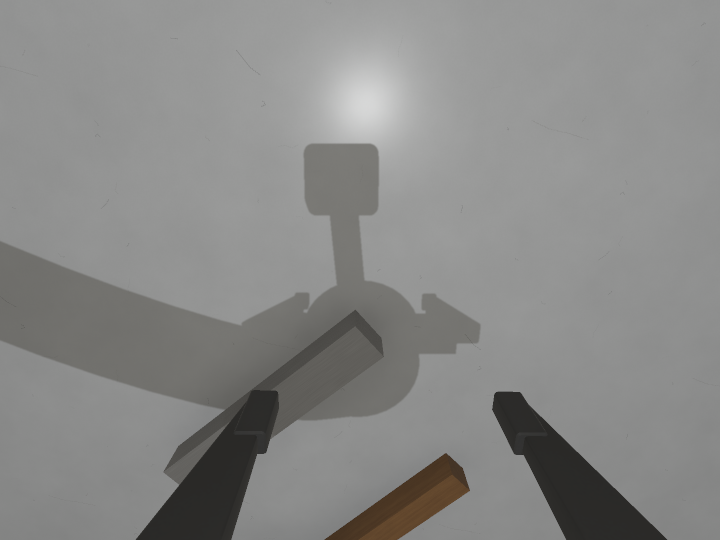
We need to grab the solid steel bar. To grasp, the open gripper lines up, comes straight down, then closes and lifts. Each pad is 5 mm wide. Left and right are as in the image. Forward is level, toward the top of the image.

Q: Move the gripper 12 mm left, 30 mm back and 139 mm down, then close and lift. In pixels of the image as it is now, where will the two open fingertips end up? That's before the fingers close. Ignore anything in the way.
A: (303, 308) and (404, 309)

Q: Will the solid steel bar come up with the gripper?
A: No.
